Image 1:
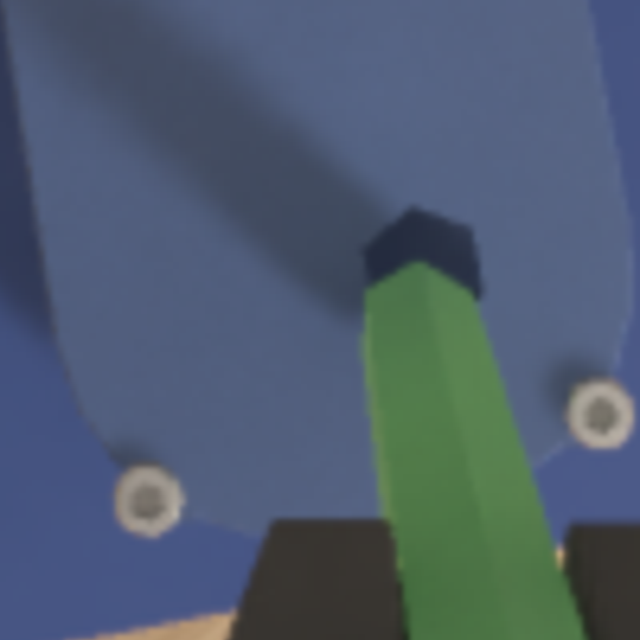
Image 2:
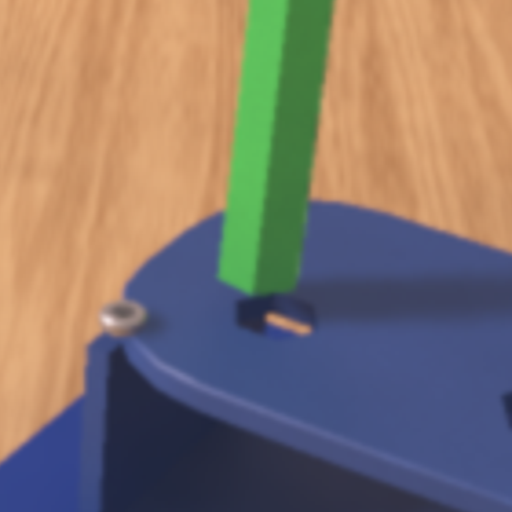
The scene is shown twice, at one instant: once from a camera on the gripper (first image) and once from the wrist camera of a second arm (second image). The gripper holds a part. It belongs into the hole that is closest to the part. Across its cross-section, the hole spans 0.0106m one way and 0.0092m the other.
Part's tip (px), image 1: [418, 325]
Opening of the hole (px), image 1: [423, 271]
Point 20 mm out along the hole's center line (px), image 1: [447, 329]
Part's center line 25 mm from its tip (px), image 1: [436, 412]
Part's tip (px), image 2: [259, 274]
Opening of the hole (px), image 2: [275, 315]
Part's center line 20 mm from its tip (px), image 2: [278, 117]
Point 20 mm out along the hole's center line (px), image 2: [292, 162]
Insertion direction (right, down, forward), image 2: [-0.09, 0.93, 0.36]
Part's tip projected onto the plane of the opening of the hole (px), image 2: [256, 301]
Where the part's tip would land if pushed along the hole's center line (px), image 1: [414, 315]

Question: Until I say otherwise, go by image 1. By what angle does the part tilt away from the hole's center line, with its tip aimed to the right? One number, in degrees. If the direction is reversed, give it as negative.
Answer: 2

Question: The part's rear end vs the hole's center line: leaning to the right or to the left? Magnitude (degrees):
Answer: 2° left

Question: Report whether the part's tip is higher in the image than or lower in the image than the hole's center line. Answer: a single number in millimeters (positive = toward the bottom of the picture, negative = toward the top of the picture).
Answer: 3.4

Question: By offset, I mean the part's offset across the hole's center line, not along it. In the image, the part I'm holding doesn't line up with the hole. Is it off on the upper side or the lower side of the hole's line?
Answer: lower

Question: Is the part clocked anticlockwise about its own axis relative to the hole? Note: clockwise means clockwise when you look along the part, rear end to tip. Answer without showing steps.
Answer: No

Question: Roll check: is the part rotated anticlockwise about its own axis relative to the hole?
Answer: No

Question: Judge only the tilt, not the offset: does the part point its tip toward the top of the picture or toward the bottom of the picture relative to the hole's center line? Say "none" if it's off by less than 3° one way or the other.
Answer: none

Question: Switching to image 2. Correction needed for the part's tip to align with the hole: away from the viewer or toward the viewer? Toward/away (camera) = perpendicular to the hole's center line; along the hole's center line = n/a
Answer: Toward

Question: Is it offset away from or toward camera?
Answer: Away

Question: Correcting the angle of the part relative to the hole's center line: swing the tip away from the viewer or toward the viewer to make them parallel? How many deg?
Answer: 2° away
